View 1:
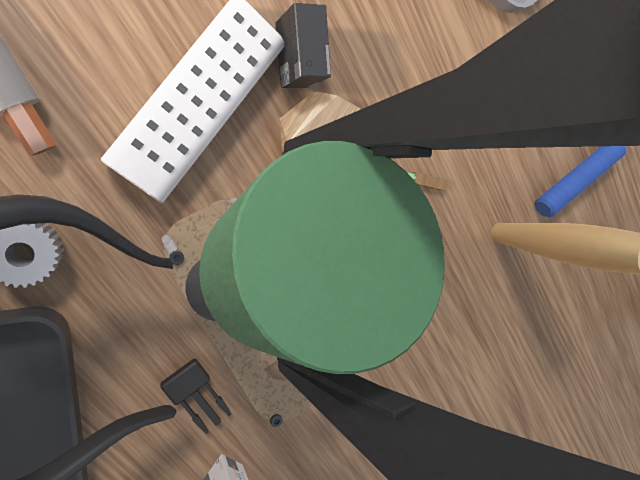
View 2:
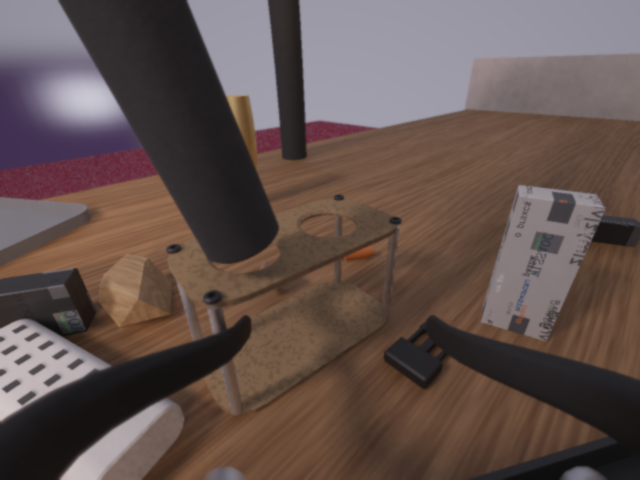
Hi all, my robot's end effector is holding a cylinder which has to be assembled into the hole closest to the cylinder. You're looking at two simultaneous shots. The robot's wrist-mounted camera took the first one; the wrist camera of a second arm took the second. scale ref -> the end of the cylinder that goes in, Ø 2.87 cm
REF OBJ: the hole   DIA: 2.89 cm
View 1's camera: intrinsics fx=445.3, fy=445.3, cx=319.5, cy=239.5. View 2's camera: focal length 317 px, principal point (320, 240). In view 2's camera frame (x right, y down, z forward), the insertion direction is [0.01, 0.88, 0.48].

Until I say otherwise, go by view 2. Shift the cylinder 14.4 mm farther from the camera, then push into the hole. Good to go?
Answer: Not yet. Tilt the cylinder's back end 16° right, pivoting on its tip. Then make that move, and push it straight in.
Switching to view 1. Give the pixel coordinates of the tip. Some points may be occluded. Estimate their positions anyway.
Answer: (219, 287)
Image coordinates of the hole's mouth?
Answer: (246, 276)
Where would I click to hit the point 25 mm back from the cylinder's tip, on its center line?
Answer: (231, 284)
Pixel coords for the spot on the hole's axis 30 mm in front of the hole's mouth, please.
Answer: (264, 292)
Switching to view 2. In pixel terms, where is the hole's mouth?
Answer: (246, 251)
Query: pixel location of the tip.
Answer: (244, 243)
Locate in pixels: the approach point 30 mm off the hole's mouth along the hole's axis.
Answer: (236, 184)
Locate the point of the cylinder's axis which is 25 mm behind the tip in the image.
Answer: (215, 182)
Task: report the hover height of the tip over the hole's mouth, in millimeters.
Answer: 11.6
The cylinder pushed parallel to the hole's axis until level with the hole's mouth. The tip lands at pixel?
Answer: (248, 269)
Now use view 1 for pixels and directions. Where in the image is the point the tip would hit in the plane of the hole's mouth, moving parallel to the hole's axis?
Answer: (215, 281)
